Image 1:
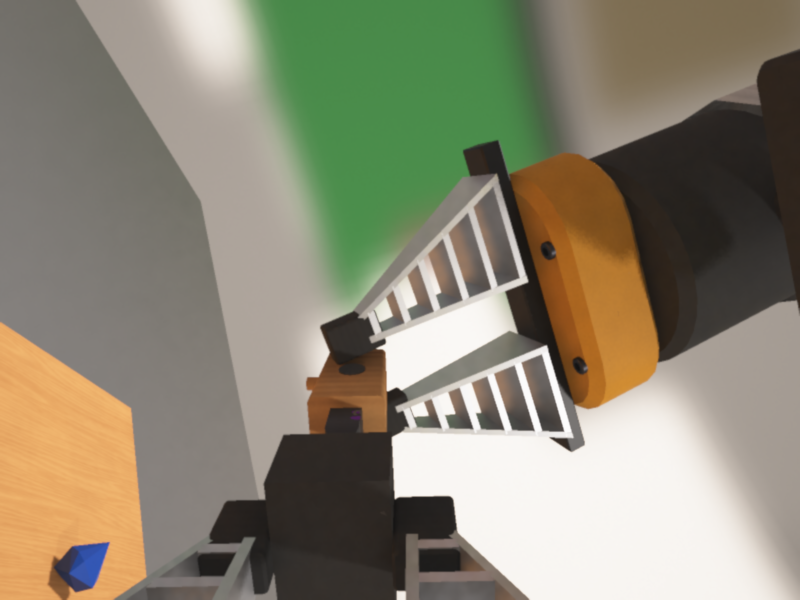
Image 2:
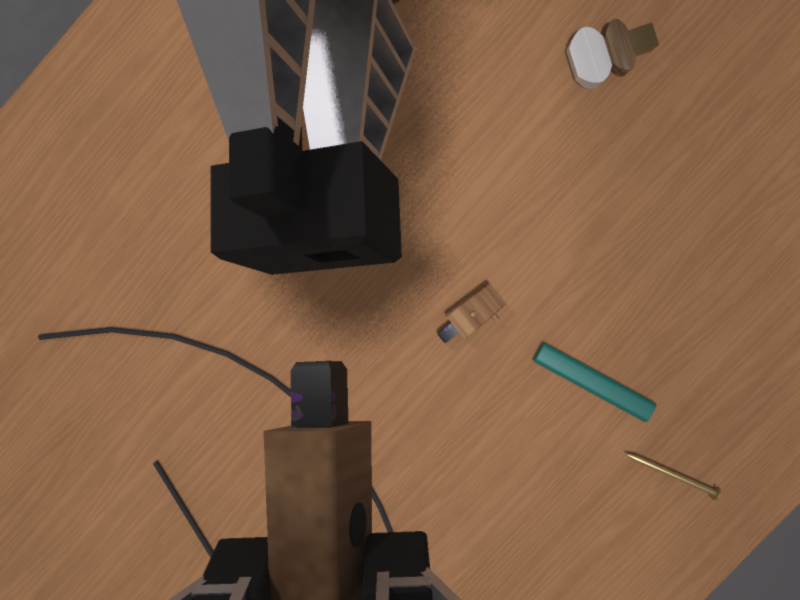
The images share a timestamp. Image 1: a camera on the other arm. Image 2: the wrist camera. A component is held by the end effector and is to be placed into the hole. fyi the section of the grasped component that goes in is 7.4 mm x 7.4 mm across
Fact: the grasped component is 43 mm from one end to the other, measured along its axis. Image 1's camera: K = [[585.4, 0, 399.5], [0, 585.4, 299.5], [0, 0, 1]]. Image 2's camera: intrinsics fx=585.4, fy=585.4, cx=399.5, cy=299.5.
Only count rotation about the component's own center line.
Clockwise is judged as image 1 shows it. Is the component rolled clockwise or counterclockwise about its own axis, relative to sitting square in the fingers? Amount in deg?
clockwise, 17°

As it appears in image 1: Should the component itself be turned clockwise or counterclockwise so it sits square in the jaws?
counterclockwise

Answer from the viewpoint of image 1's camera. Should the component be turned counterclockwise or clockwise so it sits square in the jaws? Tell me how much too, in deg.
counterclockwise, 17°

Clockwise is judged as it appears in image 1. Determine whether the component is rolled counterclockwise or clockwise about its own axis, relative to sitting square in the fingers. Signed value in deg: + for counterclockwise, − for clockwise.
-17
